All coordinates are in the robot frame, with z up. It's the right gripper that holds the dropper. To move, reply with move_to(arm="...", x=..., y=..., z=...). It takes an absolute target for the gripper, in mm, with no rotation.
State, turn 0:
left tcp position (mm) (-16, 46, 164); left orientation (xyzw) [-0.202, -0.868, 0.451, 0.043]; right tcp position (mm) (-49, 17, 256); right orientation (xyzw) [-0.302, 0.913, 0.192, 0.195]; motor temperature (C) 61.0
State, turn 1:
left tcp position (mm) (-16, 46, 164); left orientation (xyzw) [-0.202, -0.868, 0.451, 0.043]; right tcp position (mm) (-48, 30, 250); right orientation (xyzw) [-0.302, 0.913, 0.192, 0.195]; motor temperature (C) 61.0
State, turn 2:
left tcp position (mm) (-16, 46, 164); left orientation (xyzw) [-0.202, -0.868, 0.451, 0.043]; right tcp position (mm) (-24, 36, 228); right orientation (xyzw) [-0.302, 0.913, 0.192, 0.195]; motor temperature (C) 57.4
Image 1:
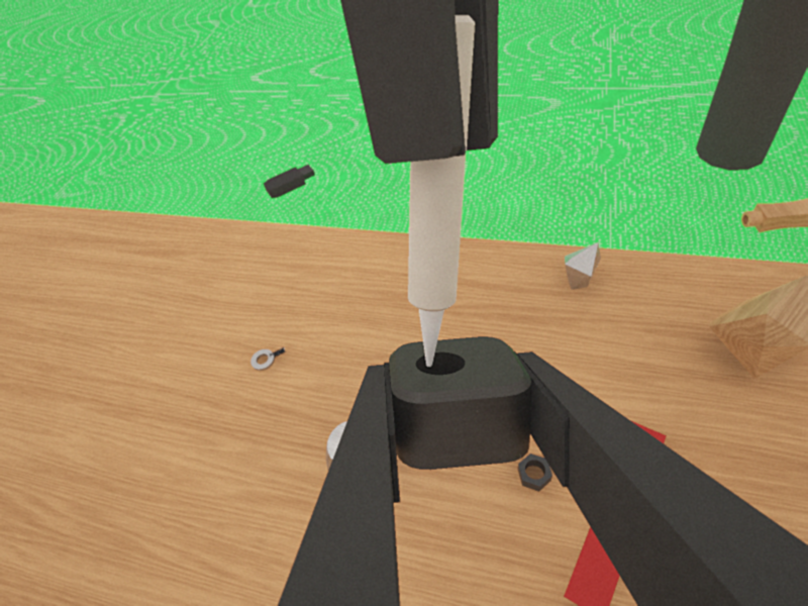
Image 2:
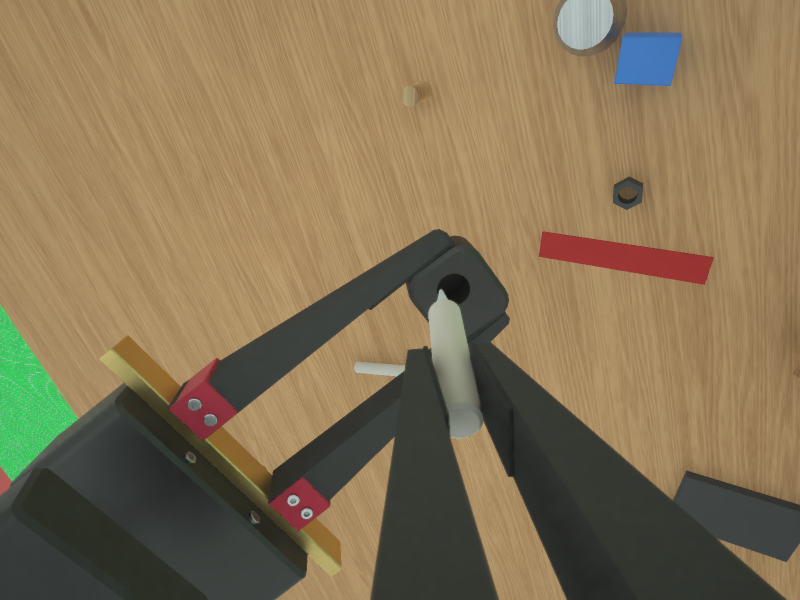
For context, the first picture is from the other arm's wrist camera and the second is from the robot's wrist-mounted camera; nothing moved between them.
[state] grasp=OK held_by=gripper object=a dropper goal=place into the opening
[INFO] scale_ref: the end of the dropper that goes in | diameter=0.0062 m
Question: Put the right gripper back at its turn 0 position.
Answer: move_to(arm="right", x=-49, y=17, z=256)
